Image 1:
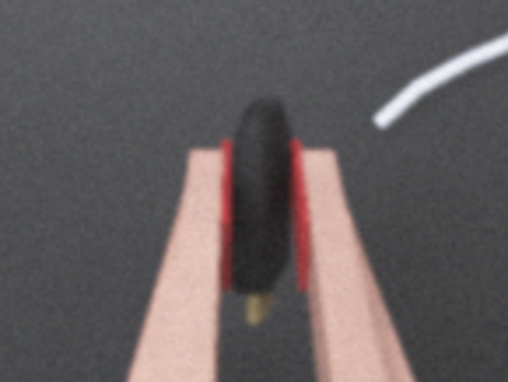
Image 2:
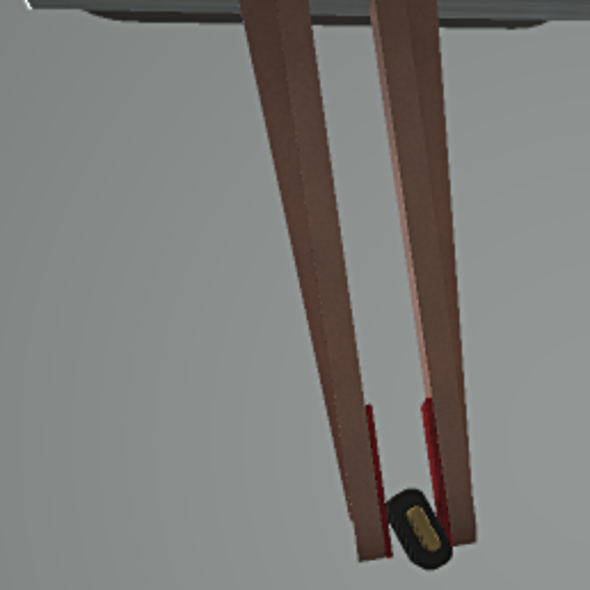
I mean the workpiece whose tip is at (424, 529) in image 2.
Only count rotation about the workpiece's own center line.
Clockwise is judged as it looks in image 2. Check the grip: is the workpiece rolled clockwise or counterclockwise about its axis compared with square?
counterclockwise
